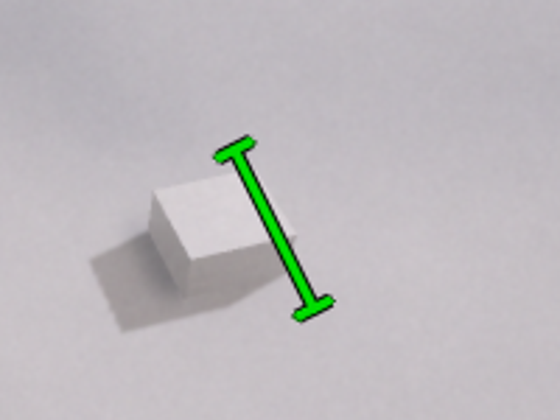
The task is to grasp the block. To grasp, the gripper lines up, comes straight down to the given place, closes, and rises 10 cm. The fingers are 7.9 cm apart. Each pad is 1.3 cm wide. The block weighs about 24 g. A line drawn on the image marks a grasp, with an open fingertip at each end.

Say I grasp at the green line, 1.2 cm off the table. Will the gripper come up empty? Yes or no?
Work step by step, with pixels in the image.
Open fingertips: [234, 149] and [313, 308]
Way in: clear.
The fingers overlap it by 0.8 cm from their tips.
Width at the pads: 3.3 cm
Once gripped, the pads press on it head-on.
Weight: about 24 g
Center of mass: [219, 232], 1.7 cm horizontally from the middle of where it's gripped
The pads can hold that.
Answer: No
